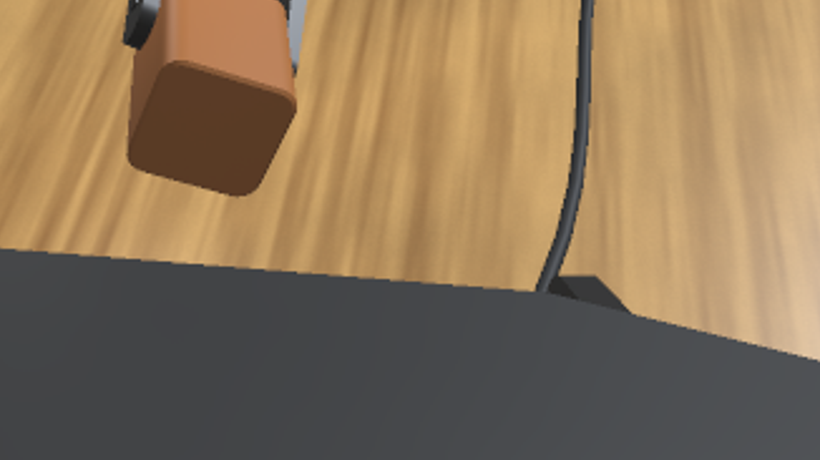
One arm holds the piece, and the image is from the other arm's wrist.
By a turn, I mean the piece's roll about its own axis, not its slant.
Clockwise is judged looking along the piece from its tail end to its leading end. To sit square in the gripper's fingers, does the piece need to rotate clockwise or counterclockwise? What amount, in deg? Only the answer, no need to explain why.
4.7° counterclockwise
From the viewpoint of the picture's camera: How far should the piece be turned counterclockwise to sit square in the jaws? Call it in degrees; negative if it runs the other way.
-4.7
